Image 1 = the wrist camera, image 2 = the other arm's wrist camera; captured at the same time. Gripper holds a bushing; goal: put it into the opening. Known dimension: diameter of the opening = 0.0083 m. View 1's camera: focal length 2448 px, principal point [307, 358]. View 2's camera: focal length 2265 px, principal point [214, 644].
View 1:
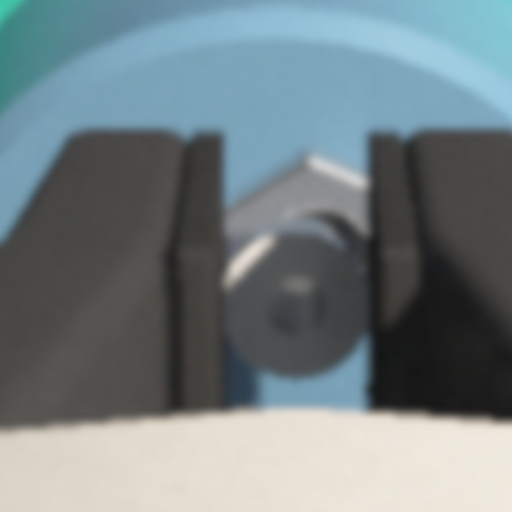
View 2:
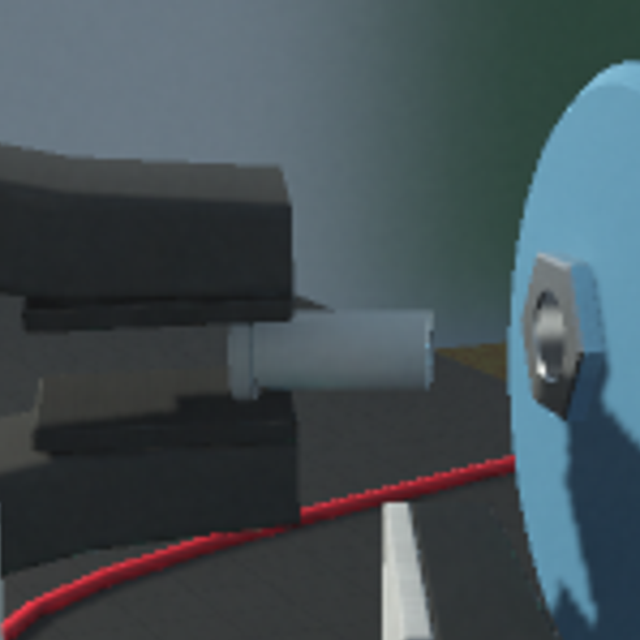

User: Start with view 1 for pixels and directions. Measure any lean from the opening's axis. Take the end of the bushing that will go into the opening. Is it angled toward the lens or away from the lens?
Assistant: Away from the lens
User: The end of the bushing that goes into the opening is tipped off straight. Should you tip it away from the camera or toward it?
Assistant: toward
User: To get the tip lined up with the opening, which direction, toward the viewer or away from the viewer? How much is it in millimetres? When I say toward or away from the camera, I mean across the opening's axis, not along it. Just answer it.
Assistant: away, 5.1 mm
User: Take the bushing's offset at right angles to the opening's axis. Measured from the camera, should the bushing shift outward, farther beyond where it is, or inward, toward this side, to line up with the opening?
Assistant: Outward
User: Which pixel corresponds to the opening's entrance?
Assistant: [317, 255]
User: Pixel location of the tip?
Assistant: [296, 265]
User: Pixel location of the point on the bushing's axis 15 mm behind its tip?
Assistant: [296, 296]
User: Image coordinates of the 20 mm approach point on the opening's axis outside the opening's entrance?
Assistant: [328, 387]
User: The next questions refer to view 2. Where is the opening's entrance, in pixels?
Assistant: [548, 336]
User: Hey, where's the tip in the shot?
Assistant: [429, 350]
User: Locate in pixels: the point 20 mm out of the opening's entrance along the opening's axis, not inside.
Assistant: [350, 348]
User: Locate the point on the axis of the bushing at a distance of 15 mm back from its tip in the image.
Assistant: [279, 349]
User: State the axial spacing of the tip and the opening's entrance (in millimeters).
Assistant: 10.5 mm
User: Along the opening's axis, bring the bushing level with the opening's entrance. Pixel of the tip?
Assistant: [530, 343]
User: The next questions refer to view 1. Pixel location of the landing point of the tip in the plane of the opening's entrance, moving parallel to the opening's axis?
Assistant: [291, 201]
